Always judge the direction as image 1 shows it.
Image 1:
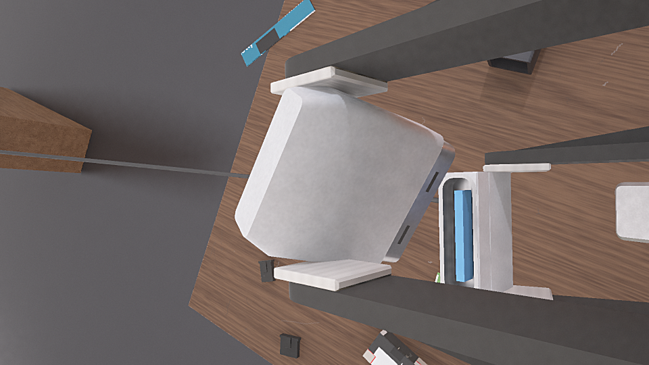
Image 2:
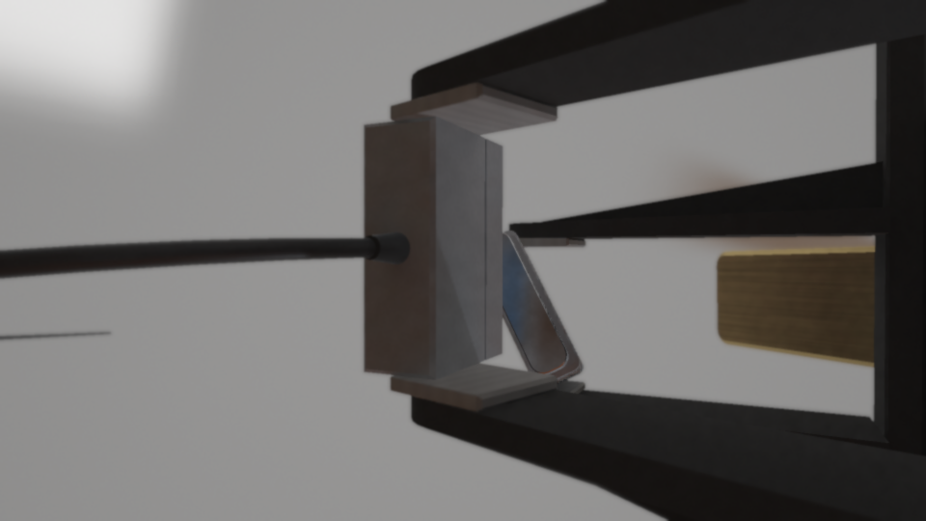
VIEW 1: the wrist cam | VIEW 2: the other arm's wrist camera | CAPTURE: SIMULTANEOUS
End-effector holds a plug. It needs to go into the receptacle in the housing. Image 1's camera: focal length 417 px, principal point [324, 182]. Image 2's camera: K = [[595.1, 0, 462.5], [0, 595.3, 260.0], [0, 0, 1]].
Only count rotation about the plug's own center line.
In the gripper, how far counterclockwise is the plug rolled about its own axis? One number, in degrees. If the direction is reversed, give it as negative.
-28
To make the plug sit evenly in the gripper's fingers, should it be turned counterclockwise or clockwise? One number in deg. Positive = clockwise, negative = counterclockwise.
-28
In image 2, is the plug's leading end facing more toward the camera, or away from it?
Toward
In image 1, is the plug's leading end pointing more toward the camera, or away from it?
Away
